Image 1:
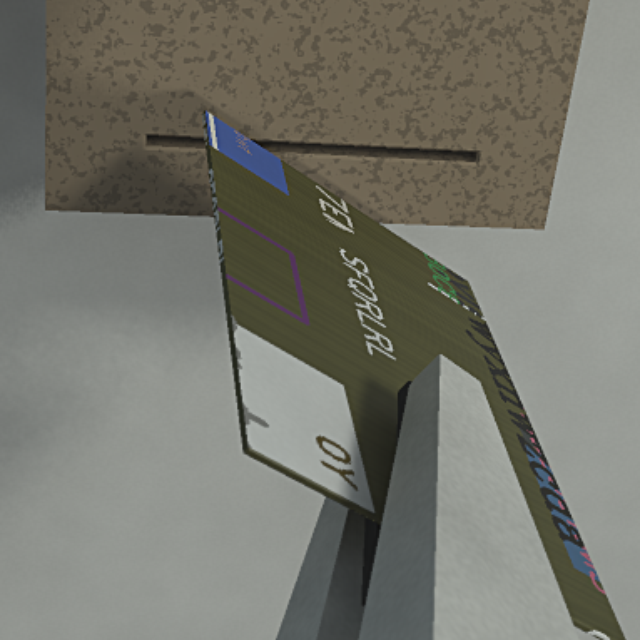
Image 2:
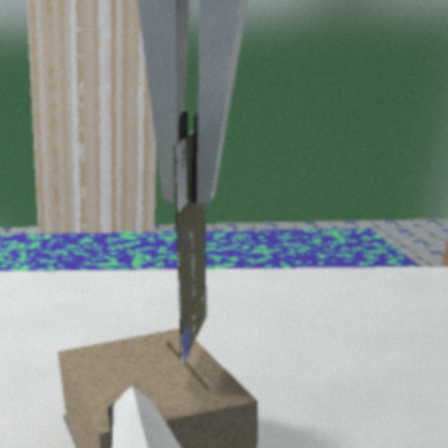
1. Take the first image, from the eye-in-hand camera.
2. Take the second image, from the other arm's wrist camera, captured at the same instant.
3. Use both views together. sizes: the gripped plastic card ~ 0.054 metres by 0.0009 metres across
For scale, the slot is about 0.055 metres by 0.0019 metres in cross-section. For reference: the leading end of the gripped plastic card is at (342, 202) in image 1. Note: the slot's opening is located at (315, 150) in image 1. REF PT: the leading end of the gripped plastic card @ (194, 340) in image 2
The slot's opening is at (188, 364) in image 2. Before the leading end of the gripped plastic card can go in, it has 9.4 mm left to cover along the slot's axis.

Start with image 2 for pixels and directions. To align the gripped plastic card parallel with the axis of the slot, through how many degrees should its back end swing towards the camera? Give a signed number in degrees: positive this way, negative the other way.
0
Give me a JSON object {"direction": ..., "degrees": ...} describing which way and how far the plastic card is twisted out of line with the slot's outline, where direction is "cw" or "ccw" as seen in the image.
{"direction": "cw", "degrees": 32}
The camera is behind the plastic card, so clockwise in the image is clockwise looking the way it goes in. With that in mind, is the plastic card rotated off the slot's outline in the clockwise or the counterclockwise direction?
It's rotated off in the clockwise direction.
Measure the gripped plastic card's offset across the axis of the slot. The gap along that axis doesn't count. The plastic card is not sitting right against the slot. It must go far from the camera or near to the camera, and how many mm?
Near to the camera, by 5.0 mm.
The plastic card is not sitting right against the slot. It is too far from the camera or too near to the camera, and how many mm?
Too far from the camera, by 5.0 mm.
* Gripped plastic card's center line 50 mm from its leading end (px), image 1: (394, 373)
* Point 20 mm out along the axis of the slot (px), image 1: (331, 203)
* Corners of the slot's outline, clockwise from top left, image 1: (149, 136), (474, 153), (473, 163), (148, 147)
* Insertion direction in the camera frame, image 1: [-0.18, -0.48, 0.86]
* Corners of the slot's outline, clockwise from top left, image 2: (166, 343), (170, 342), (213, 389), (208, 390)
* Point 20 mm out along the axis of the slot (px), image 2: (186, 322)
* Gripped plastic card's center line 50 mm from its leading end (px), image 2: (192, 227)
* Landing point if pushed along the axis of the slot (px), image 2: (195, 359)
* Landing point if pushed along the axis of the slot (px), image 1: (334, 177)
